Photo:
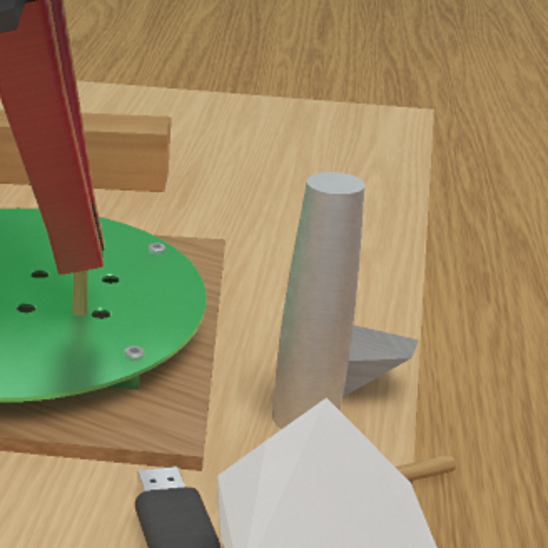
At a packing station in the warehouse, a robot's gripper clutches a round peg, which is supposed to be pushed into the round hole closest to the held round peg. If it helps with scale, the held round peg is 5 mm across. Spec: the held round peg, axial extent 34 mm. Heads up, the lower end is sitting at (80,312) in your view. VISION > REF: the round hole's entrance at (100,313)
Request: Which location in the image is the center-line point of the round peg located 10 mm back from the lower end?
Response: (80,286)

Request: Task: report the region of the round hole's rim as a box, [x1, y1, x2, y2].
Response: [91, 308, 110, 318]

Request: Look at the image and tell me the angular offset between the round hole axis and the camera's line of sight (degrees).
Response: 61°

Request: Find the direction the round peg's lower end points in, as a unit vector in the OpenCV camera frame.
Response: [0.02, 0.88, 0.48]

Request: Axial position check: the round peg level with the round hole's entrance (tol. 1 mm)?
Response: Yes

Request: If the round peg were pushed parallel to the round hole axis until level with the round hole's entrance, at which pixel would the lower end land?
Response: (80,313)

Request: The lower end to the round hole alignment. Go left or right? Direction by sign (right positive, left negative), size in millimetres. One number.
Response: 7

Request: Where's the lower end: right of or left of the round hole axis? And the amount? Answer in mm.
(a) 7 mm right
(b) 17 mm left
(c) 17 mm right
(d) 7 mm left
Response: d
